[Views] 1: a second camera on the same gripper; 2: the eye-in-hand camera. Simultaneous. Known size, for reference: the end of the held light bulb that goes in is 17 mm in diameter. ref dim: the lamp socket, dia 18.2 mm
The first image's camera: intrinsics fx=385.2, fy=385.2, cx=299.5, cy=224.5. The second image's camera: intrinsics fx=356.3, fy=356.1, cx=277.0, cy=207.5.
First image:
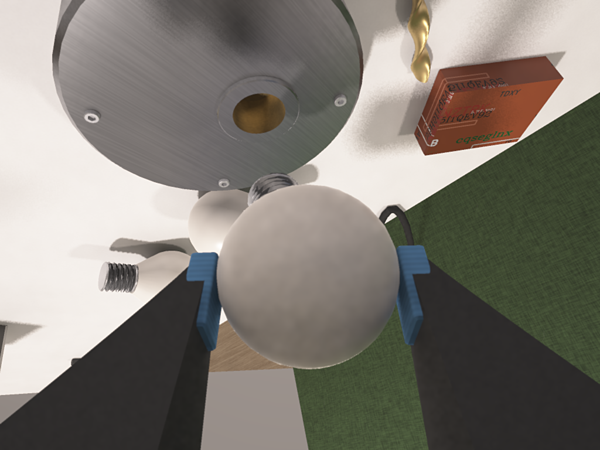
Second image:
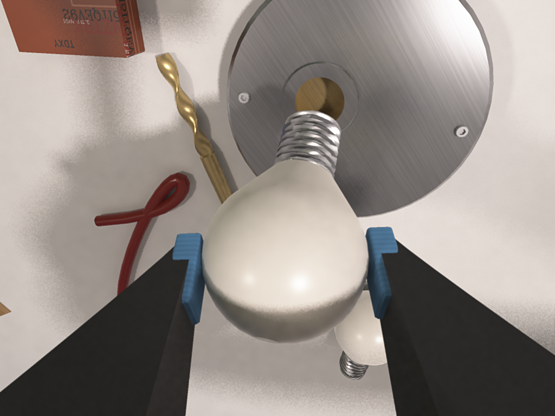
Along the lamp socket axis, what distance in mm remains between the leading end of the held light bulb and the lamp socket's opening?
33.3 mm

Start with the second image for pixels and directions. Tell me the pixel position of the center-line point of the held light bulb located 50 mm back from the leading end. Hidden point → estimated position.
[275, 300]

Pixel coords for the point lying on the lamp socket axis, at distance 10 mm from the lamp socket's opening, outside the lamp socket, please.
[317, 111]

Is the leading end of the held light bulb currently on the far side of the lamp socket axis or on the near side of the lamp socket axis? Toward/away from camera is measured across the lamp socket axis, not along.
Near side

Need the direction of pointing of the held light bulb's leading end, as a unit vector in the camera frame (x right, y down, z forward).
[0.21, -0.87, 0.44]

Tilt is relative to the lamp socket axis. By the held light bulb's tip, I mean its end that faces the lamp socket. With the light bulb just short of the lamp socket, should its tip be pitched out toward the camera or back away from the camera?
Back away from the camera

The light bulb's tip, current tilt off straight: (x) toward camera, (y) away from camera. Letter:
x

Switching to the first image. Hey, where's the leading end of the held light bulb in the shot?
[274, 197]

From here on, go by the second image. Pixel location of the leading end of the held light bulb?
[312, 129]

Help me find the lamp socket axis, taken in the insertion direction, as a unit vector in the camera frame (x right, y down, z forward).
[0.18, -0.53, 0.83]

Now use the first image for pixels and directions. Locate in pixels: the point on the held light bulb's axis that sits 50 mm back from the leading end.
[321, 306]

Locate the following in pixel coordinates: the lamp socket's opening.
[259, 114]

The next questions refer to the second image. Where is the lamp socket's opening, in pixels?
[319, 102]

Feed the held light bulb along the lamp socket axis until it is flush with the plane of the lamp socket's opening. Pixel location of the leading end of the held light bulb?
[321, 97]

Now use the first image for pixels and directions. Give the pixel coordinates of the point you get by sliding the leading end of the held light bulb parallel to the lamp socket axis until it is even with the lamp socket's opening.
[258, 119]

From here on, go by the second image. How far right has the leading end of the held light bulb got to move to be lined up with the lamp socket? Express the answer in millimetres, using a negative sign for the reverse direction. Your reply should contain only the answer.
-0.2

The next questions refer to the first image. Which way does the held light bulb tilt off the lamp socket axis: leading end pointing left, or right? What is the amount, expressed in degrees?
Left, 5 degrees

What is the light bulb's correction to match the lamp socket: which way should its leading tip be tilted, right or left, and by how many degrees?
Right, 5 degrees
